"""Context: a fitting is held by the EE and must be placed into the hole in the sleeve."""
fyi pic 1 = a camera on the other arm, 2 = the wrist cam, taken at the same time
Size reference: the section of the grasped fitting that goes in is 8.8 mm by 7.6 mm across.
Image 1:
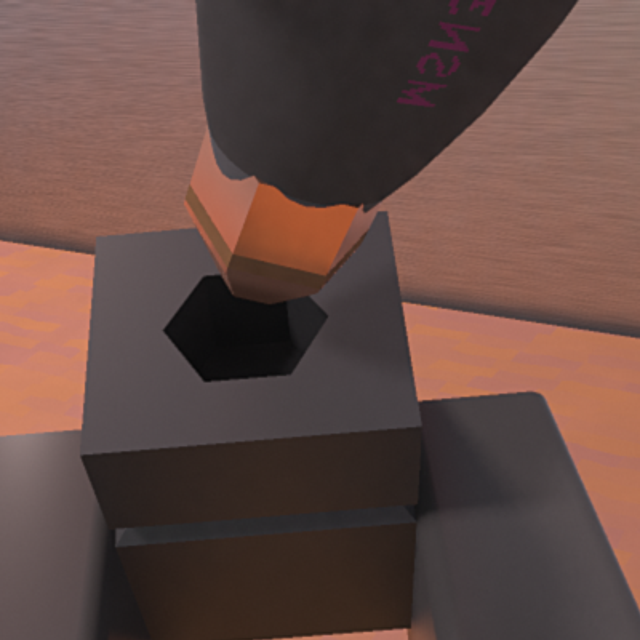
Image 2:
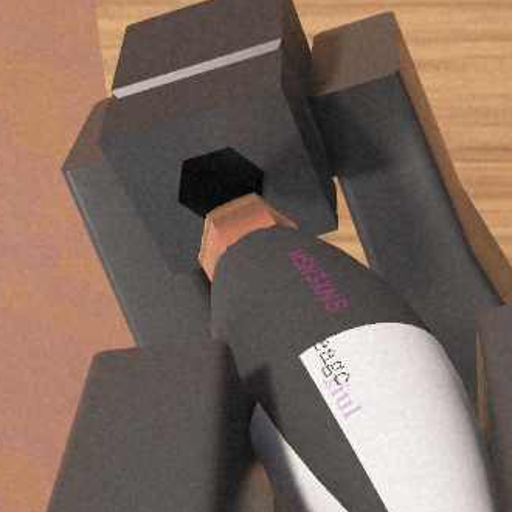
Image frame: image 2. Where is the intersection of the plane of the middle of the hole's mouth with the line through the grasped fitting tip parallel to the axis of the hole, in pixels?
(233, 191)
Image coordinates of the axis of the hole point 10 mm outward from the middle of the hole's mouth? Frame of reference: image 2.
(217, 256)
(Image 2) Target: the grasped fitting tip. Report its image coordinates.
(231, 217)
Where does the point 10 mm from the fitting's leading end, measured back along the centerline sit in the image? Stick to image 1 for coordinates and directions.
(316, 120)
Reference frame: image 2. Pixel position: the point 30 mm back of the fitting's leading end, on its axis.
(366, 428)
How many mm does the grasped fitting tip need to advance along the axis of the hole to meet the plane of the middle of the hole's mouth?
4 mm
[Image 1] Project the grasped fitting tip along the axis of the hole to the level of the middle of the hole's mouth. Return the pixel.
(260, 330)
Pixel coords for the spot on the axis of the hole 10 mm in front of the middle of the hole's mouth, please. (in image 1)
(223, 176)
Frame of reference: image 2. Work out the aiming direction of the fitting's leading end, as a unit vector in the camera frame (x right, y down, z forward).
[-0.41, -0.59, 0.70]
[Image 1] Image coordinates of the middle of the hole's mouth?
(245, 323)
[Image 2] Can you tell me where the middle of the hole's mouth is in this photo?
(223, 188)
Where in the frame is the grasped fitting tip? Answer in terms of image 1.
(253, 276)
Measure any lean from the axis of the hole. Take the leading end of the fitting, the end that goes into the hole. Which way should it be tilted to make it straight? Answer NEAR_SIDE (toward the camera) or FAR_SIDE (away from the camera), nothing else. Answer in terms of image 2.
NEAR_SIDE
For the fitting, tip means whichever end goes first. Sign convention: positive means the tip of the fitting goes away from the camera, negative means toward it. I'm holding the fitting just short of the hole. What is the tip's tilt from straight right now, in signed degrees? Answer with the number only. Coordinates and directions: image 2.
8
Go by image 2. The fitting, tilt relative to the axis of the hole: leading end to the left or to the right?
Left
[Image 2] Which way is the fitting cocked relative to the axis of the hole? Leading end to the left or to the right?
Left
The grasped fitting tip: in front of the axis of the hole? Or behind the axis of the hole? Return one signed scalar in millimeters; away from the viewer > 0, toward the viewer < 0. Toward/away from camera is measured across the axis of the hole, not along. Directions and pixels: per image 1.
-1
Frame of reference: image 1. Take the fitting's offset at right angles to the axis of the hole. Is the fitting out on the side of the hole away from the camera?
No
